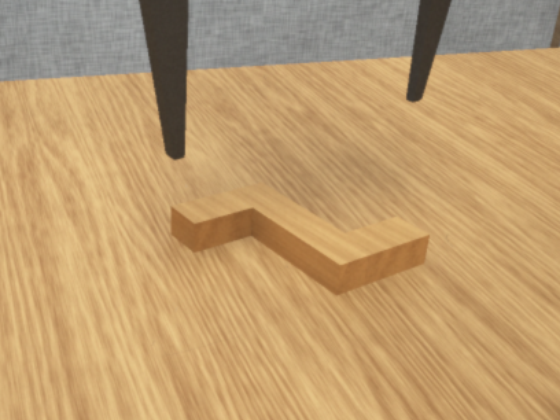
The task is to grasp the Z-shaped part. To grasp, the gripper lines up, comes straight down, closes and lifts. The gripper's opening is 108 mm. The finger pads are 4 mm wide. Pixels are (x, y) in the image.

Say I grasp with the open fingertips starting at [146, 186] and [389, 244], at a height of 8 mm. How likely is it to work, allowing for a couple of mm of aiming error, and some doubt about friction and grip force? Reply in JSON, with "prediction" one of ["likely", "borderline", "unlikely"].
{"prediction": "unlikely"}
